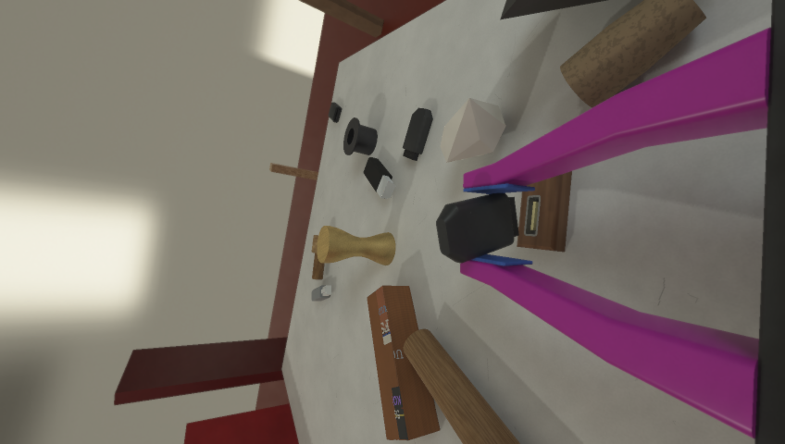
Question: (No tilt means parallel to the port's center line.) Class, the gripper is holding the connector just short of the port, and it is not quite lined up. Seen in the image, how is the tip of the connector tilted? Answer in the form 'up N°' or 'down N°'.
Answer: up 18°
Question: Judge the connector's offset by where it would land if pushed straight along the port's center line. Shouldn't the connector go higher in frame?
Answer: Yes
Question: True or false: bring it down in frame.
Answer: False
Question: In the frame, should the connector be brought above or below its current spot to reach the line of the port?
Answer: Above
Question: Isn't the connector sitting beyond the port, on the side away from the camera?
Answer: No
